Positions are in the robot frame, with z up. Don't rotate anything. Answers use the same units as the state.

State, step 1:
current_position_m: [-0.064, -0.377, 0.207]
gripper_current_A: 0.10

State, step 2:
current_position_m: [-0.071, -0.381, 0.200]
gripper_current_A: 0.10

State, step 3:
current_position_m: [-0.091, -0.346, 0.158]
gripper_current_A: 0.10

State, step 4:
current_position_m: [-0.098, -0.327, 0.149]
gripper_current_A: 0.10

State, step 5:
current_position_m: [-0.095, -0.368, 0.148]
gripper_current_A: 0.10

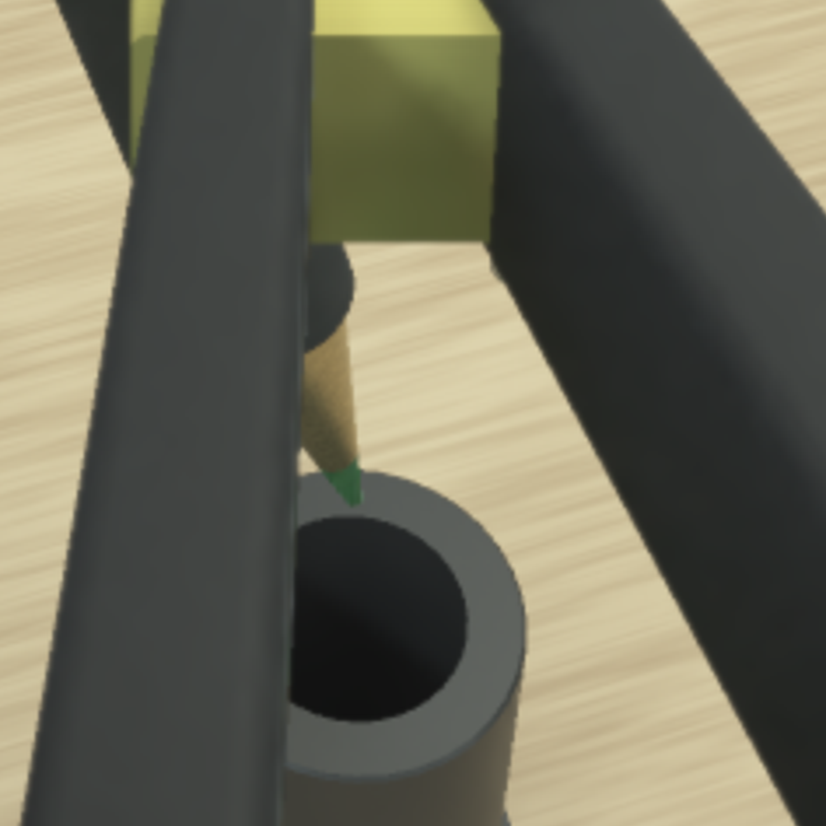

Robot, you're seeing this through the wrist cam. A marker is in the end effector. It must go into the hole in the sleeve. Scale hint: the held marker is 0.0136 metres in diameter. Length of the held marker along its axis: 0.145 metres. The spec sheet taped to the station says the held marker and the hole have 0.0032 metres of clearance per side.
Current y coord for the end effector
-0.368

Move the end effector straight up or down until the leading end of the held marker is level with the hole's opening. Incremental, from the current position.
[0.000, 0.000, -0.009]

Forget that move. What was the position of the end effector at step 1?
[-0.064, -0.377, 0.207]
